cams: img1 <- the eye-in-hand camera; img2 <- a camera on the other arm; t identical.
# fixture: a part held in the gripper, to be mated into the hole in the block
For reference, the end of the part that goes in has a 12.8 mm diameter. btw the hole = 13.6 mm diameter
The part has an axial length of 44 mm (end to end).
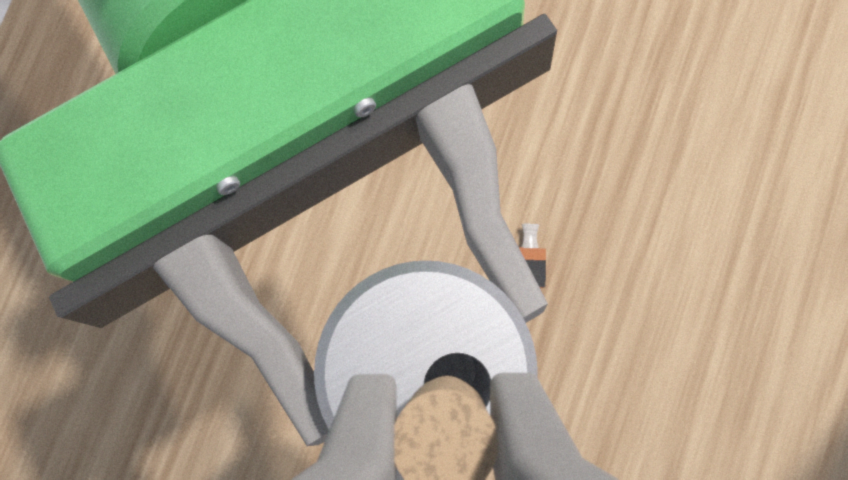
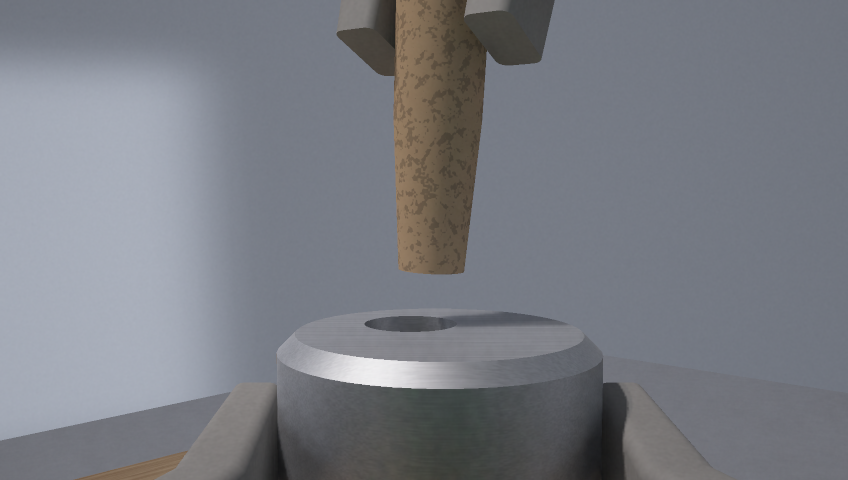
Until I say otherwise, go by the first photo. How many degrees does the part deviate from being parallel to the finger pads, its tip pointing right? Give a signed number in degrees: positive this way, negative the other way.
3

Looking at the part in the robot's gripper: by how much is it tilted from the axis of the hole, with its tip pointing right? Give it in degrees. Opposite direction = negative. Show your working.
Tip at x=447, y=402
30 mm back along its center line: x=445, y=426
If it were straight, that would be at x=455, y=426
The difference has a component of 9.4 px left
At about 6.84 px/mm, that's 9.4 / 6.84 = 1.4 mm
Its tail end leans asin(1.4 / 30) = 3° that way, so its tip points right
Answer: 3

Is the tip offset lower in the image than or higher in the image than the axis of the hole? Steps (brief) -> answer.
Tip at x=447, y=402, hole at x=457, y=387
Gap along the axis ≈ 7.8 mm
Pushed straight in, it lands at x=445, y=397
Its miss has a component of 10.3 px down in the image
Scale that way ≈ 5.18 px/mm
Offset = 10.3 / 5.18 = 2.0 mm
Answer: Lower
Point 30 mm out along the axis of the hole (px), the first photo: x=467, y=406
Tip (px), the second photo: x=431, y=270
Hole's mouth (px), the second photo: x=410, y=323
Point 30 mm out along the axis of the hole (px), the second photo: x=410, y=117
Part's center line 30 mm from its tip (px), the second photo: x=440, y=62
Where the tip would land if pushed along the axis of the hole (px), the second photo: x=431, y=322
